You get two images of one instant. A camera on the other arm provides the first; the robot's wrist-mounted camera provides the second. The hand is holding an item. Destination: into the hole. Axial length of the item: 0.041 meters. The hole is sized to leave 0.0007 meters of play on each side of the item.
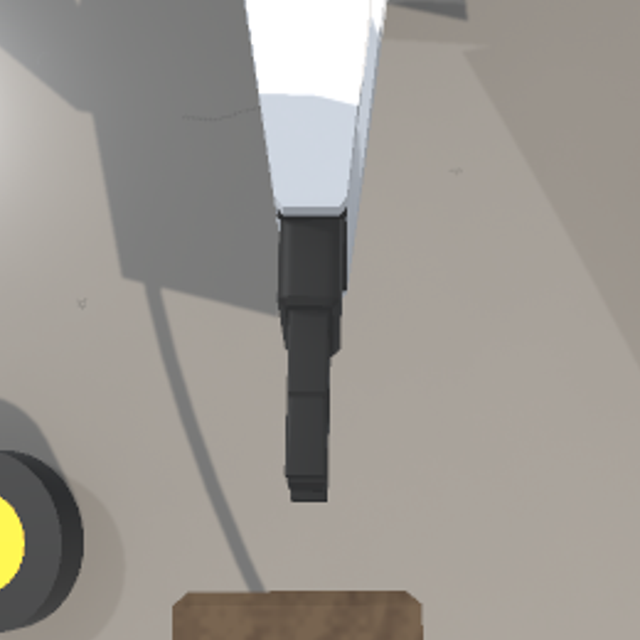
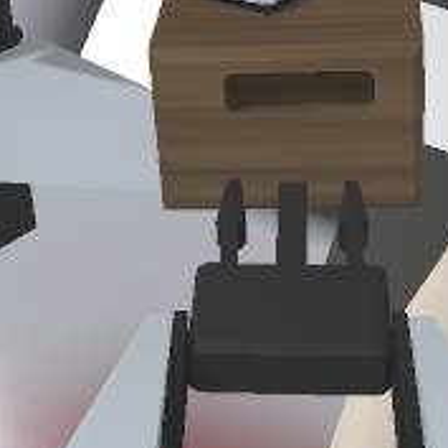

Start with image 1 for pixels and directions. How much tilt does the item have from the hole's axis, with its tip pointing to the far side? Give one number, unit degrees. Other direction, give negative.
-2
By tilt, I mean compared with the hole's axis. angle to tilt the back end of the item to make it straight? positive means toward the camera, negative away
+2°
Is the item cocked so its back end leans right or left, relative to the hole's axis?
right
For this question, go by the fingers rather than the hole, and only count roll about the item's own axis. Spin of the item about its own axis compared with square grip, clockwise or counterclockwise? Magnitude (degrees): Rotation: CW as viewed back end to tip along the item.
0 degrees
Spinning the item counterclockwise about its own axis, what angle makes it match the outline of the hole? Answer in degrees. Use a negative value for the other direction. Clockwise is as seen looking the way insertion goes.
3
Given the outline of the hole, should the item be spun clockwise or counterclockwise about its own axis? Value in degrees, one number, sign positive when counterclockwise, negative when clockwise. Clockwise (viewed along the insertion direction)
3
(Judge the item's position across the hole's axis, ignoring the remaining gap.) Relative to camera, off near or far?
Near
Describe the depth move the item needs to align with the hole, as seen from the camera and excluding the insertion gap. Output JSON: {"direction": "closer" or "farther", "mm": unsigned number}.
{"direction": "farther", "mm": 0.8}
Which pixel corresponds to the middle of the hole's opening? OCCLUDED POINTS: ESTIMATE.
(238, 603)
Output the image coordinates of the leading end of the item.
(307, 489)
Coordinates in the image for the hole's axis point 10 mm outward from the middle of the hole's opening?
(238, 530)
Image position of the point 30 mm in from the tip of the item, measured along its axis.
(311, 280)
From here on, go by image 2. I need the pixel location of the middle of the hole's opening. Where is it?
(299, 92)
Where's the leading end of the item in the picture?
(292, 195)
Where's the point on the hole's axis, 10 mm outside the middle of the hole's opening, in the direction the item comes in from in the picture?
(297, 122)
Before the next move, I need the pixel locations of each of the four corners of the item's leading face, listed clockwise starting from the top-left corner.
(226, 179), (359, 181), (357, 211), (226, 209)
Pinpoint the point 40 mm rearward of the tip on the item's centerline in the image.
(289, 369)
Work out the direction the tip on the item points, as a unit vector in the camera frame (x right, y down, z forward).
[0.09, -0.49, 0.87]
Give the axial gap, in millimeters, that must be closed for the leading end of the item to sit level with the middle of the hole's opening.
15.4 mm
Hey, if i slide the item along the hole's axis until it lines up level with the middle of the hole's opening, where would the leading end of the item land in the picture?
(296, 145)
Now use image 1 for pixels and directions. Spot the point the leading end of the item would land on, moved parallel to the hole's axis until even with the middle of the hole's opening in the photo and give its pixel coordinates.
(308, 602)
